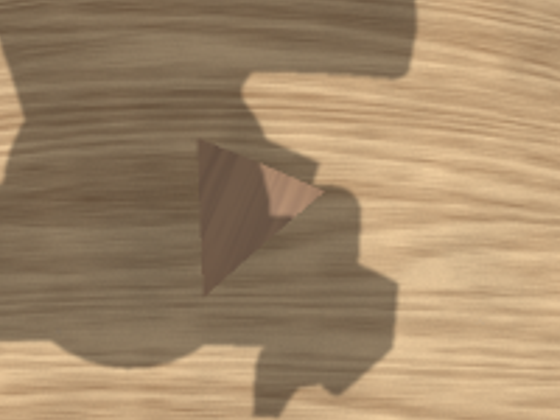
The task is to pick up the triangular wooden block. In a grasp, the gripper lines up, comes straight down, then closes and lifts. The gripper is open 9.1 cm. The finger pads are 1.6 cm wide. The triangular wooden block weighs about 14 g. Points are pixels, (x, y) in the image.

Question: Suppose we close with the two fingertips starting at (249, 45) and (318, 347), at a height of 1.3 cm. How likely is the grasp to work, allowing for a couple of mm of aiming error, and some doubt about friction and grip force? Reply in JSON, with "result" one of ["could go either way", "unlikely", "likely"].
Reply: {"result": "could go either way"}
